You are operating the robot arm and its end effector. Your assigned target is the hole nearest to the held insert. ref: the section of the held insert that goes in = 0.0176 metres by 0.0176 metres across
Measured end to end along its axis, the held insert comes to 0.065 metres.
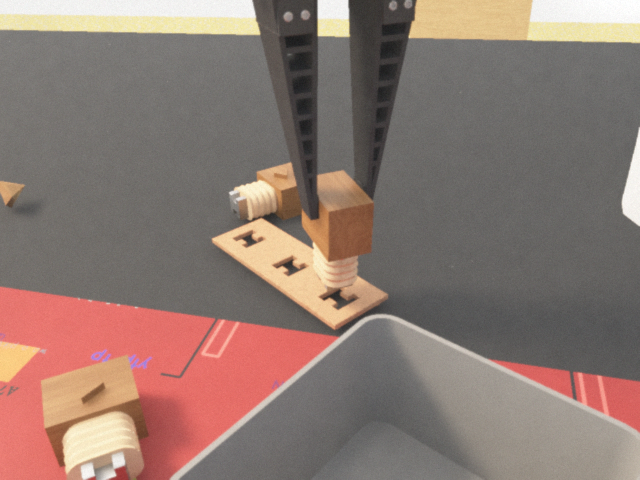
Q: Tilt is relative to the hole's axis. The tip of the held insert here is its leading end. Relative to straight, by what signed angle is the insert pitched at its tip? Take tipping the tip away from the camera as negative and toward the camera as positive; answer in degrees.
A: -1.9°
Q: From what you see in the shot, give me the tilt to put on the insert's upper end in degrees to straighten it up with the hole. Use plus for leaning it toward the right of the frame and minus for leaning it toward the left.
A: -1.7°
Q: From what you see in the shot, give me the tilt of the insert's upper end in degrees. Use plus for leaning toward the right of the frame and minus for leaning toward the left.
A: 1.7°
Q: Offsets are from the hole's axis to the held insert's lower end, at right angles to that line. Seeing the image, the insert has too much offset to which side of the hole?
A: The left
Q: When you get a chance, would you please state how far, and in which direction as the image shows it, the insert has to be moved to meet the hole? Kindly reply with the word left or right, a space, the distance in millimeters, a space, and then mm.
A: right 2.5 mm
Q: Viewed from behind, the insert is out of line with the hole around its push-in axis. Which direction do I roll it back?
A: Counterclockwise
